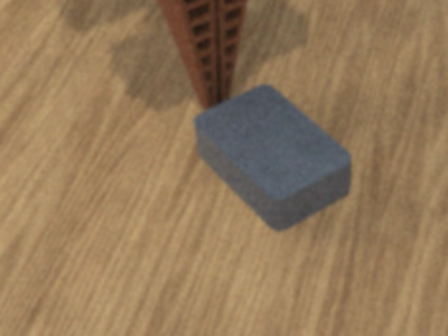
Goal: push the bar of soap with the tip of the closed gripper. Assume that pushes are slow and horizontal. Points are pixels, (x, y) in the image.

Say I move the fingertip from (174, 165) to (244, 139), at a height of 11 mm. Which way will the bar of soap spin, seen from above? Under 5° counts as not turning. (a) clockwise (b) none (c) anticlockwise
a

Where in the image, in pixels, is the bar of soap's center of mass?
(271, 154)

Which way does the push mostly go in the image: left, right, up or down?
right
